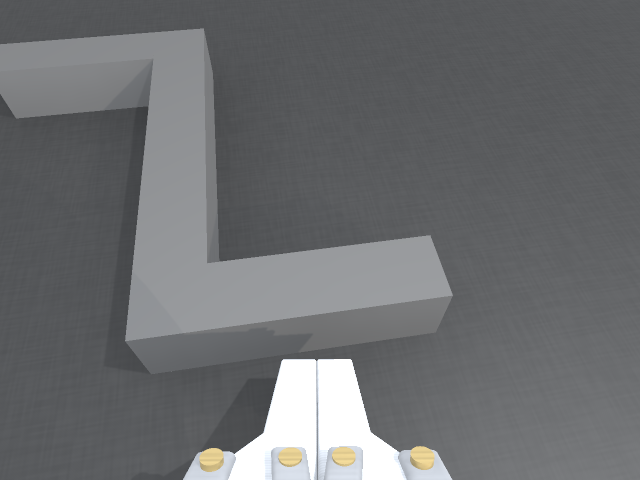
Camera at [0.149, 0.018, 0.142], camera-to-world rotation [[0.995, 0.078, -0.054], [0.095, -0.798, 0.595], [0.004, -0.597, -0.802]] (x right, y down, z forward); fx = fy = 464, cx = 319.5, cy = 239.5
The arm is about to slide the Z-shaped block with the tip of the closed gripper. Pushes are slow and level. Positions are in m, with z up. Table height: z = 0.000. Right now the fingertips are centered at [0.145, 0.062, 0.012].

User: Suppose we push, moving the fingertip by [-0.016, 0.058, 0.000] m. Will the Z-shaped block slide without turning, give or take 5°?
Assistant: No.

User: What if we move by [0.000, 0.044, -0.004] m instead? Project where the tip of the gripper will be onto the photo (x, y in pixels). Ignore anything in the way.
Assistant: [329, 268]

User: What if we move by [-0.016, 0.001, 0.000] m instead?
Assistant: [261, 382]

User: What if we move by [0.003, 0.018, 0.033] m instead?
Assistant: [333, 274]

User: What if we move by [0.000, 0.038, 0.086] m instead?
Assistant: [337, 19]
